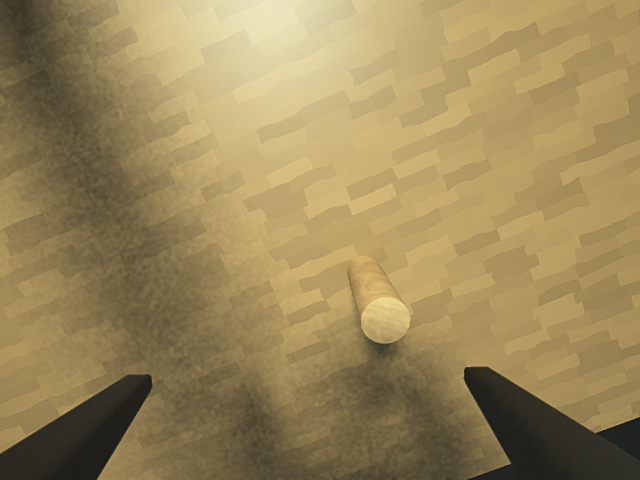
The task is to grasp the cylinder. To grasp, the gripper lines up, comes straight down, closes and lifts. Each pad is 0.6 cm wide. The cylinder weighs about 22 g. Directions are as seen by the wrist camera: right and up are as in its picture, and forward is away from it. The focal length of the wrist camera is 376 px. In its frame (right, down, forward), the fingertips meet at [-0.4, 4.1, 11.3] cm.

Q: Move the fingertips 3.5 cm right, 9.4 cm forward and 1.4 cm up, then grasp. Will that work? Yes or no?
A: Yes
